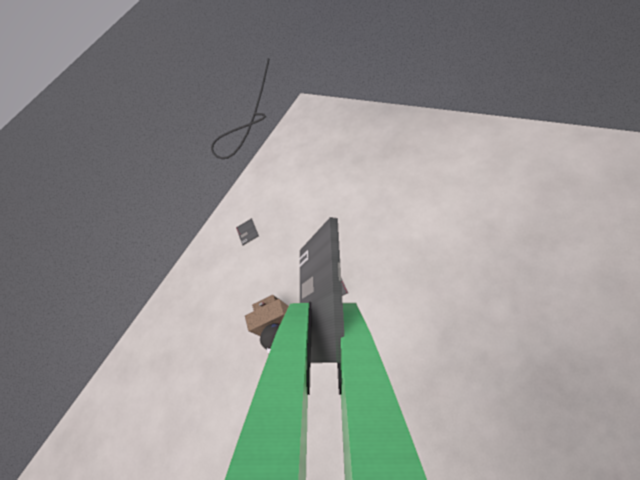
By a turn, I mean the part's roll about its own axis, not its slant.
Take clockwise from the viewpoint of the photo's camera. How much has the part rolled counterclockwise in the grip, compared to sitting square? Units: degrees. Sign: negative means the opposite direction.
-21
